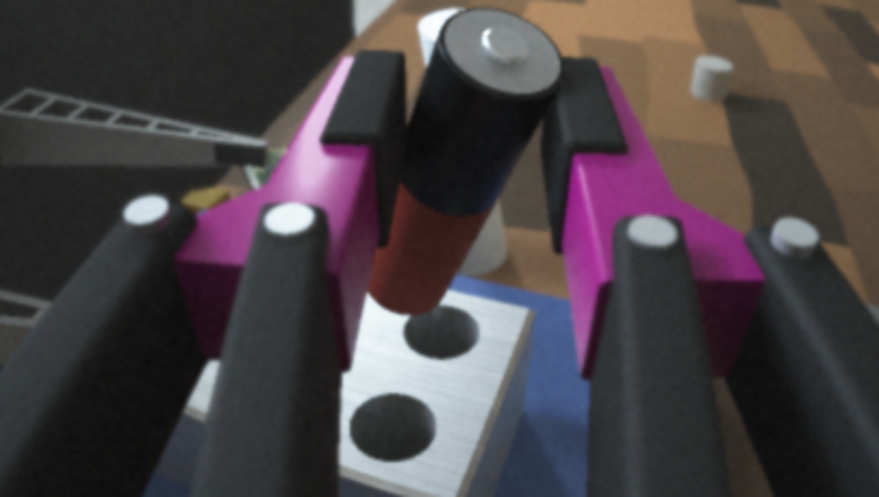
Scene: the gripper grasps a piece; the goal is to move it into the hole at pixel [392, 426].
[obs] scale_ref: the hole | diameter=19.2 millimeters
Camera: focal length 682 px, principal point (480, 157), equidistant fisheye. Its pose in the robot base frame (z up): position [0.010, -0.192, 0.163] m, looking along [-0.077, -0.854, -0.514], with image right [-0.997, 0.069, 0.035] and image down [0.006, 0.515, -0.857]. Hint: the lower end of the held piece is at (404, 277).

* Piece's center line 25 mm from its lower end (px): (433, 211)
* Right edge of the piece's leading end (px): (447, 279)
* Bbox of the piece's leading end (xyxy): [361, 240, 447, 316]
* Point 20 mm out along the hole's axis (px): (387, 366)
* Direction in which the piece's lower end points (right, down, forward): [-0.29, 0.61, 0.74]
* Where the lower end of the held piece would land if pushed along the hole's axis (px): (409, 366)
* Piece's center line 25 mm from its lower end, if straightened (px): (401, 176)
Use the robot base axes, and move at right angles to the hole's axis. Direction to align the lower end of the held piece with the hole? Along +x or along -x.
+x
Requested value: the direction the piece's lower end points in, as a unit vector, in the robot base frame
[0.24, -0.33, -0.91]
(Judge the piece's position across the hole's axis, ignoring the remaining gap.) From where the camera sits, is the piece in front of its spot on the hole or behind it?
behind
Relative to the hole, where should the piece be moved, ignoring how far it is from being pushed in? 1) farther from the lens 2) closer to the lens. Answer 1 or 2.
2
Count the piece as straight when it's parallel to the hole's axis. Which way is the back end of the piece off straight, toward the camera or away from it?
Toward the camera, by 21°.
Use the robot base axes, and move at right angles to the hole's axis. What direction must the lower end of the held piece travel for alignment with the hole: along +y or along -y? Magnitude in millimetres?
18 mm +y
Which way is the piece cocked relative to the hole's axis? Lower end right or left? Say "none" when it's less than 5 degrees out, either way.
Left
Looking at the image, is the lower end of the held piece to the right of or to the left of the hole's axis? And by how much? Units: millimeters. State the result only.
5 mm right
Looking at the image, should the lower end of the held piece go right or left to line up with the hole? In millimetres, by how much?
5 mm left
